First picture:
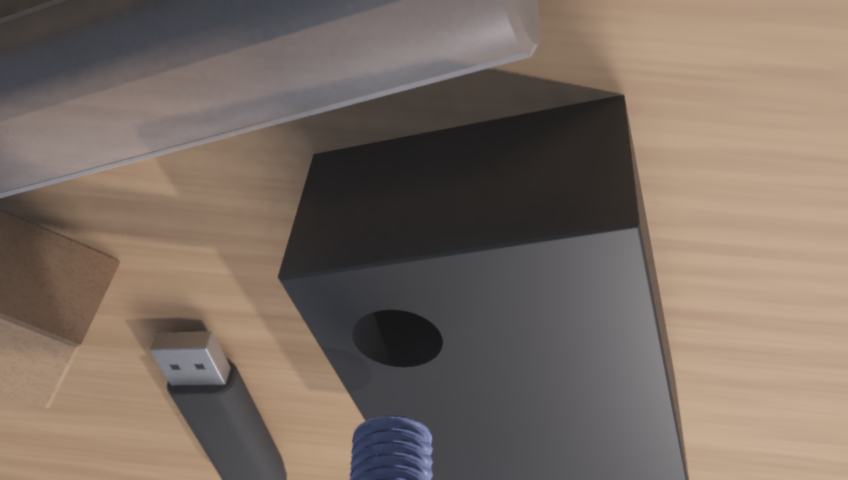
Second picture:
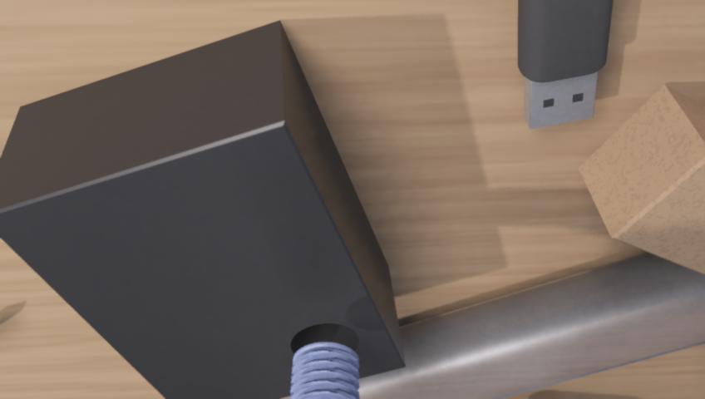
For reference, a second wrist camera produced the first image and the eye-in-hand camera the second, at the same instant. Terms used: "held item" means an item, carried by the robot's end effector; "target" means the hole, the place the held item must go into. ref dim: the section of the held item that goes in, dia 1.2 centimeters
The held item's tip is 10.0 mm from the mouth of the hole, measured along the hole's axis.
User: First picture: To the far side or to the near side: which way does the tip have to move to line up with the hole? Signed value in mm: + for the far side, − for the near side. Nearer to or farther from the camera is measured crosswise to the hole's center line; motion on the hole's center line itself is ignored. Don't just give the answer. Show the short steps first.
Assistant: The first picture: tip at (392, 435), hole at (397, 339)
The second picture: tip at (326, 359), hole at (324, 343)
Let g be the gap along the axis, d the offset away from the first picture's camera, and s the offset to the right in the first picture
s ≈ 1.3 mm
In the first picture it looks 14.0 mm out along the axis: 0.79 g + 0.62 d = 14.0
In the second picture it looks 2.7 mm out along the axis: 0.83 g - 0.55 d - 0.07 s = 2.7
Solving: g = 9.9 mm, d = 9.9 mm
Answer: -9.9

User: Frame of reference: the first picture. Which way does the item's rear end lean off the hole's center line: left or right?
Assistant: Right
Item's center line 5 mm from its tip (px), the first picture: (391, 466)
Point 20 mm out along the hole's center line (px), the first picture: (379, 460)
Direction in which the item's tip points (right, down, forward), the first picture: [0.00, -0.70, 0.71]
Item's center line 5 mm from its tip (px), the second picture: (325, 384)
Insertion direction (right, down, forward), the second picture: [-0.09, -0.70, 0.71]
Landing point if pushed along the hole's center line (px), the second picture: (322, 313)
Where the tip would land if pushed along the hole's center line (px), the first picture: (400, 380)
